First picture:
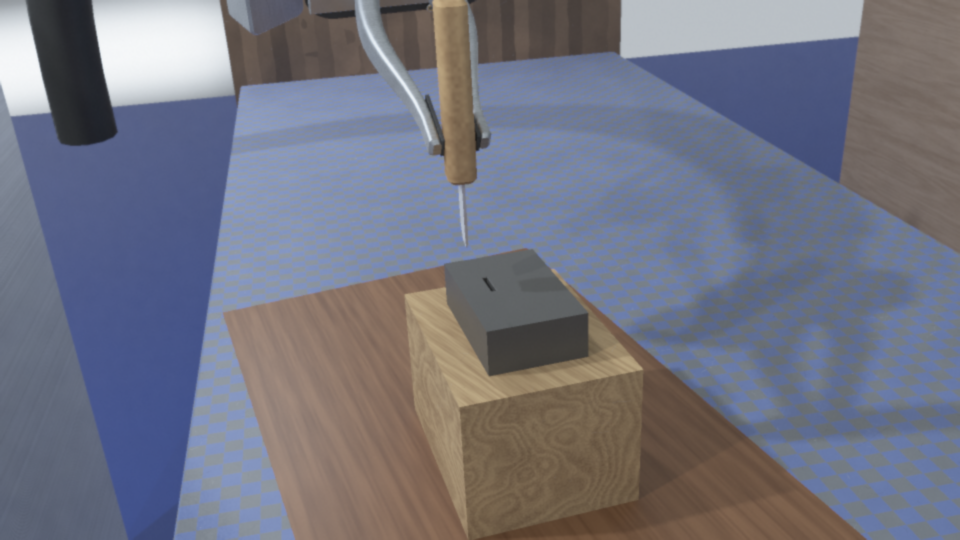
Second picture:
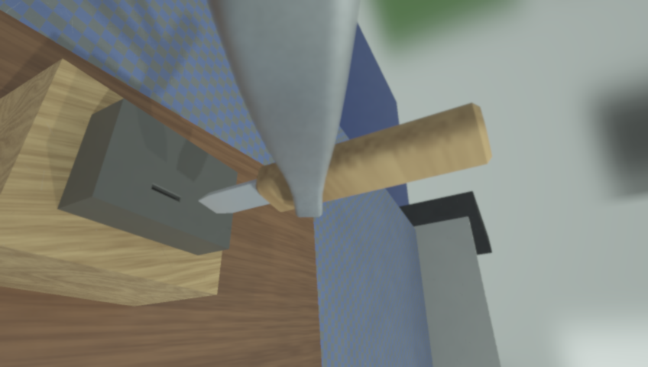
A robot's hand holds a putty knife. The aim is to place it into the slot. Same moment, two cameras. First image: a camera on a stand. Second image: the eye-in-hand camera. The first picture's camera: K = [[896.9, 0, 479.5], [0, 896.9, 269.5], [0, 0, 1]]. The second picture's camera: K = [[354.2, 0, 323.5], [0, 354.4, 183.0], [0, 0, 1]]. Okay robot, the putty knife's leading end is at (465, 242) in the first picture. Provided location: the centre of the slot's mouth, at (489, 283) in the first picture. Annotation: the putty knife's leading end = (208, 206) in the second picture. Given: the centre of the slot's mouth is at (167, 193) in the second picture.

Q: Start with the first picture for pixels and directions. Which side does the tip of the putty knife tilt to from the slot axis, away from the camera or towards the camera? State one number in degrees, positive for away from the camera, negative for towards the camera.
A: 0

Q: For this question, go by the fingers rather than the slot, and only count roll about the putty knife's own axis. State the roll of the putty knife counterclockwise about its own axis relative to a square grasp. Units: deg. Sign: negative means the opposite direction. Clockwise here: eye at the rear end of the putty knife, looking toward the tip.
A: -8

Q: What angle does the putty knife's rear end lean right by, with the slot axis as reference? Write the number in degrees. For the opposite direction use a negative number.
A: 0

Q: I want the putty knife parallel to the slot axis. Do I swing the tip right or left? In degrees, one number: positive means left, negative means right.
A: 0

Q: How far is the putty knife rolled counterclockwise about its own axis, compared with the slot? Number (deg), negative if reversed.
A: -8

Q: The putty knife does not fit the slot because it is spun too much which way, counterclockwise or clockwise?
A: clockwise

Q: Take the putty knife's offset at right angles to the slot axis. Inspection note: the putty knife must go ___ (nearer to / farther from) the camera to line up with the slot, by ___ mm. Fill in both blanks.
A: Farther from, 6 mm

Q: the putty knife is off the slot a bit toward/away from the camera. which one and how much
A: toward, 6 mm

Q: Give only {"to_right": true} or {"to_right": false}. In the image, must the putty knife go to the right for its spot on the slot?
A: {"to_right": true}

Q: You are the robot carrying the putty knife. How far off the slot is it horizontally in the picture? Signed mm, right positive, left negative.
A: -11 mm
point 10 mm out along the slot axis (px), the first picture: (488, 266)
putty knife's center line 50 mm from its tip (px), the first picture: (459, 147)
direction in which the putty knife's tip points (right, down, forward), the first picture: [0.05, 0.90, 0.43]
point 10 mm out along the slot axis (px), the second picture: (181, 188)
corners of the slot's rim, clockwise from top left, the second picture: (153, 183), (180, 197), (180, 201), (152, 188)
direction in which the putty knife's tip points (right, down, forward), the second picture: [-0.88, 0.23, 0.41]
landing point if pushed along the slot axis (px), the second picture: (167, 217)
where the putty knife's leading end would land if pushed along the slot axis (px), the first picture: (468, 290)

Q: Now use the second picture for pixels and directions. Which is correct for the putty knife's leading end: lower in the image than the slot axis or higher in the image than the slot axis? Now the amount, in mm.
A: lower, 12 mm

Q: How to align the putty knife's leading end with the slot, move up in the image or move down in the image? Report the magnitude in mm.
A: up, 12 mm
